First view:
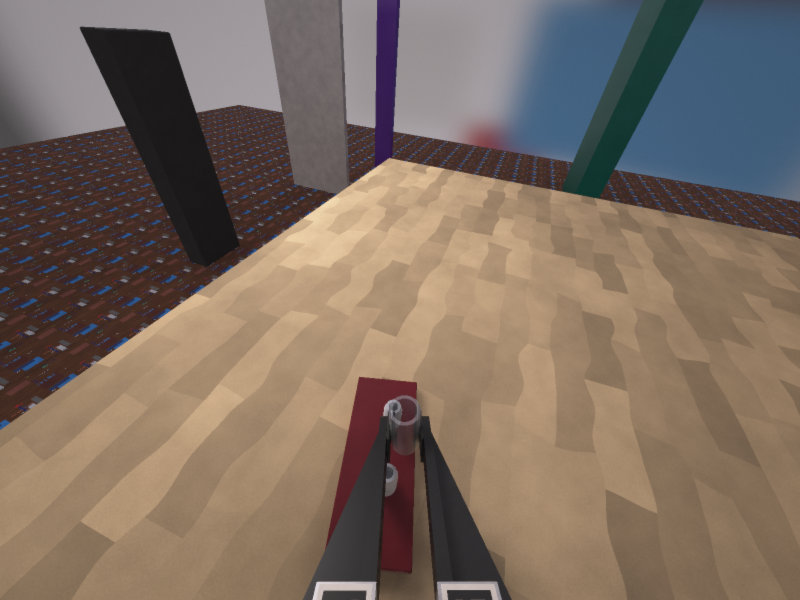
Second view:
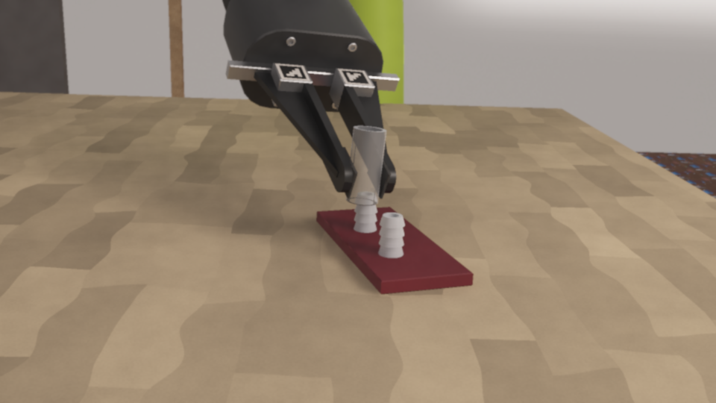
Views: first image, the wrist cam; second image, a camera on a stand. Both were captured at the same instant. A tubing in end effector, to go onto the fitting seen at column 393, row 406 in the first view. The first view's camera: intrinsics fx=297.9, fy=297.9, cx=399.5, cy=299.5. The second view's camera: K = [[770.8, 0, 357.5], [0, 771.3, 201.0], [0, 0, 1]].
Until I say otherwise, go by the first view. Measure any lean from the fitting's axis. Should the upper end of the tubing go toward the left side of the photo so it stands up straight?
No
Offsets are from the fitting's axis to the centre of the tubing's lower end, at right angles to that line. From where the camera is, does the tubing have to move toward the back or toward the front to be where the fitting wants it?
back
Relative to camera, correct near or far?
Far
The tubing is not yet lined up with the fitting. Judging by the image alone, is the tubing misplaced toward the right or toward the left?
Toward the right
